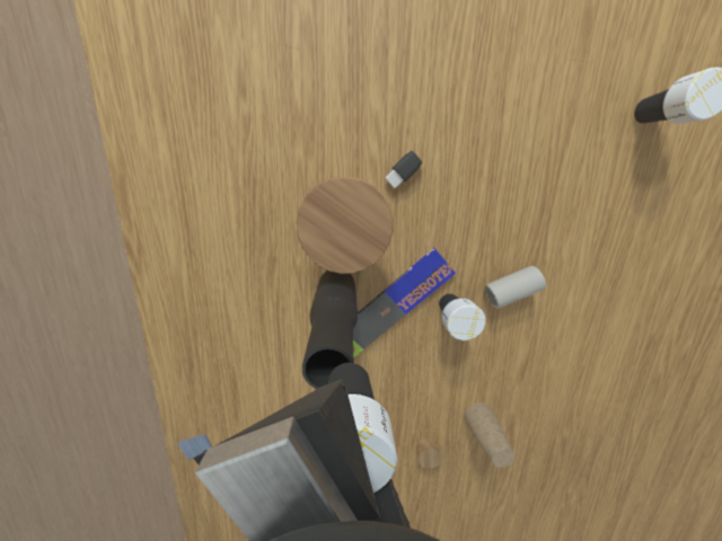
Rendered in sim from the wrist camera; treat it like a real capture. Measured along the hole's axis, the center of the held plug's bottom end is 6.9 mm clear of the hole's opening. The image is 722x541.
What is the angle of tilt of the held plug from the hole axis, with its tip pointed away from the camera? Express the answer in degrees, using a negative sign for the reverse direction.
0

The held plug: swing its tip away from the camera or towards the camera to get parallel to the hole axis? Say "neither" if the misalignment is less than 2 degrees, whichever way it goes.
neither

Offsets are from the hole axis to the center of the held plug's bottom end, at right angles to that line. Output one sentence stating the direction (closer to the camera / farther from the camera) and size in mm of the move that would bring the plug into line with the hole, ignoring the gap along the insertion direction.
Move it 1 mm closer to the camera.

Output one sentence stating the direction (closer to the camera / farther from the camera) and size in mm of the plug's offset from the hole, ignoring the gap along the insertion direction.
The plug is 1 mm farther from the camera.

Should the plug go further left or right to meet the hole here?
left

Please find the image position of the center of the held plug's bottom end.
(349, 380)

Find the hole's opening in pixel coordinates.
(328, 369)

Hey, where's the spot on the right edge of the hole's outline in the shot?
(351, 369)

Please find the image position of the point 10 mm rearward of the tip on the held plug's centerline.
(349, 394)

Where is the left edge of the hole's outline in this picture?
(304, 368)

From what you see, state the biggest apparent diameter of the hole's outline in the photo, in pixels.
46 px

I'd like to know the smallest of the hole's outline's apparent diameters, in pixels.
40 px

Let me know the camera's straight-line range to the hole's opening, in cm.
15.8 cm

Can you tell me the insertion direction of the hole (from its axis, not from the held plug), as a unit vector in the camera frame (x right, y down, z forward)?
[-0.05, -0.28, 0.96]

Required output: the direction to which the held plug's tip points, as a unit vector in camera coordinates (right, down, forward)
[-0.05, -0.28, 0.96]

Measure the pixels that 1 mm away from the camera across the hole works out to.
1.7
